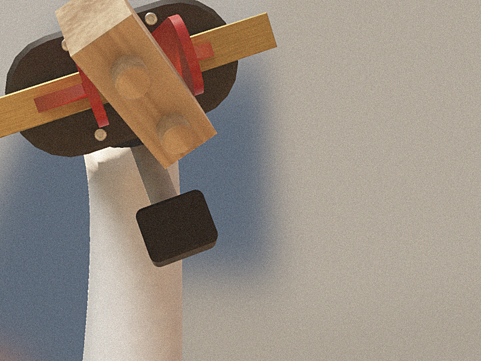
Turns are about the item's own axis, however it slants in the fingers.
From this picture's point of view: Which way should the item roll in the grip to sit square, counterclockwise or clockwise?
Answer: clockwise
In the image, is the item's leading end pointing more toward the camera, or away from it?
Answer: toward
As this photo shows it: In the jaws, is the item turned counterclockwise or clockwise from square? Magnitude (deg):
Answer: 18° counterclockwise
